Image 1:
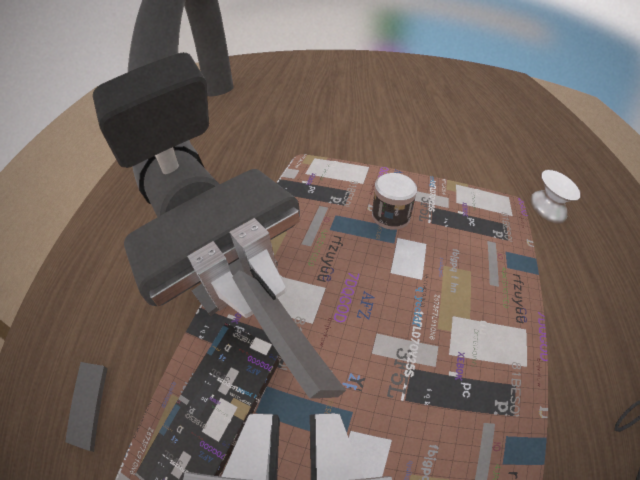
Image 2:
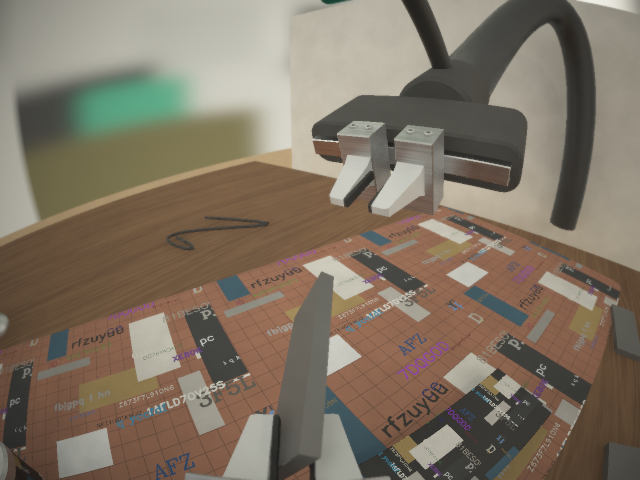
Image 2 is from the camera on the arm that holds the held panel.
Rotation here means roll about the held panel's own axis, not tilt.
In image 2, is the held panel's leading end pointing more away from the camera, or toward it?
Away
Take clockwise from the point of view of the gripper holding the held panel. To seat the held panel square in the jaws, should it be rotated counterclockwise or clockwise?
Counterclockwise
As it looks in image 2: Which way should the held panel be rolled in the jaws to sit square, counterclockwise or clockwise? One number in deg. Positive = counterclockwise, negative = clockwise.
26
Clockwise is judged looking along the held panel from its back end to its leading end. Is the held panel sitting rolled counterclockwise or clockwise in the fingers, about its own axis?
Clockwise
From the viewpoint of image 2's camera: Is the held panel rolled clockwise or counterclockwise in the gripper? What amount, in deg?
26 deg clockwise
